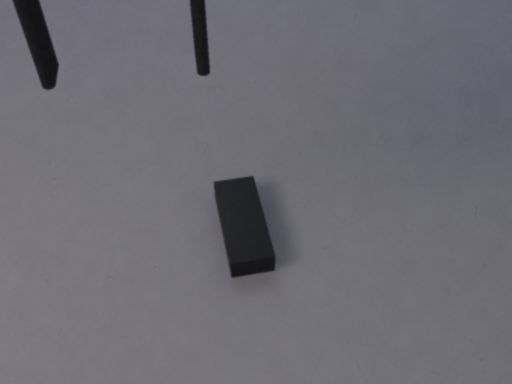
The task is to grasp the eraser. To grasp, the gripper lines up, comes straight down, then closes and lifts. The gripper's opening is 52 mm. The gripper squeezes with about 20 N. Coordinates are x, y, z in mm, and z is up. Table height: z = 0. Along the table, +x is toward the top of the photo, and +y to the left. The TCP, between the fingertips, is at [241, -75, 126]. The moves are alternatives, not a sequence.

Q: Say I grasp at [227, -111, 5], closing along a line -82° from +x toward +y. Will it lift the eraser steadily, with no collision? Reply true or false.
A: false

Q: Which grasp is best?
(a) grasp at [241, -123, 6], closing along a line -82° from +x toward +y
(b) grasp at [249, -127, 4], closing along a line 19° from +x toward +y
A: (a)

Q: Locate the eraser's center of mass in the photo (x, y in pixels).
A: [243, 224]

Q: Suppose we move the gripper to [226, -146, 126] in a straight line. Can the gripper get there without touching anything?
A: Yes

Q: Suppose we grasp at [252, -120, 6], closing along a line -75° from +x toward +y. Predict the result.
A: It's held firmly, and lifts cleanly.

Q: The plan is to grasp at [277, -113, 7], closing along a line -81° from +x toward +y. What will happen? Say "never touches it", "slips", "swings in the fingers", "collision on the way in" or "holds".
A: holds

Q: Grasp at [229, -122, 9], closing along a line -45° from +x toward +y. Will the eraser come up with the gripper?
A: No

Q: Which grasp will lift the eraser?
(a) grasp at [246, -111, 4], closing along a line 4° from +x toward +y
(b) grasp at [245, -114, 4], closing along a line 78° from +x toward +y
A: (b)

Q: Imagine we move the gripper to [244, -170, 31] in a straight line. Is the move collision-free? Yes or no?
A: Yes

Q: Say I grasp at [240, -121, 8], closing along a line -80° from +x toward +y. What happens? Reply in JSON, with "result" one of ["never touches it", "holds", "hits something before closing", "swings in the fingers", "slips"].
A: {"result": "holds"}
